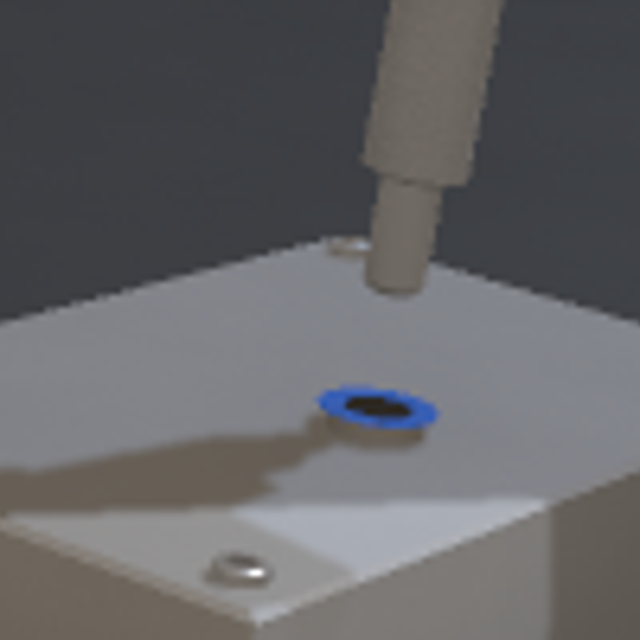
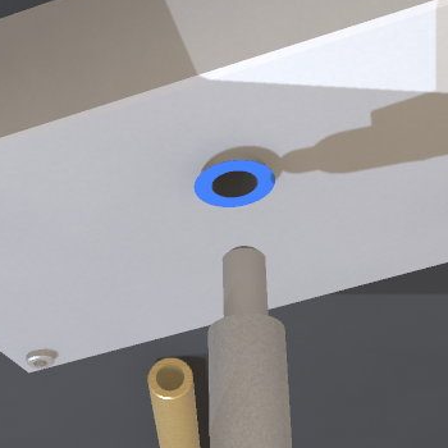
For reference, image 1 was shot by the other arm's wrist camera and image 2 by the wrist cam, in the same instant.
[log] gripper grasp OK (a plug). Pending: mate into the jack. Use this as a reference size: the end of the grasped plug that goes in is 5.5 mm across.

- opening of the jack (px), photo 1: (378, 408)
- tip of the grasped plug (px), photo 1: (391, 291)
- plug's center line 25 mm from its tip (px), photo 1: (444, 14)
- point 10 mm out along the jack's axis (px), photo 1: (392, 300)
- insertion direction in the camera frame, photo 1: [-0.11, 0.96, 0.24]
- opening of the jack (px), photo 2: (234, 184)
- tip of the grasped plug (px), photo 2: (243, 253)
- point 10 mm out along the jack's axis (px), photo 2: (243, 247)
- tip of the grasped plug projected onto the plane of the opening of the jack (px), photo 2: (234, 185)
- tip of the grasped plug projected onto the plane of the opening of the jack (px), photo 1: (376, 407)
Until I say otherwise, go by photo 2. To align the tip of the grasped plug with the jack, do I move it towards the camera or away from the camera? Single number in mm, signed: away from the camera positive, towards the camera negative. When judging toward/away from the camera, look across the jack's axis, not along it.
0
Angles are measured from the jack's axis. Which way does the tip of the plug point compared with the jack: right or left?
Right
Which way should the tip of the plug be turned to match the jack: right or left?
Left
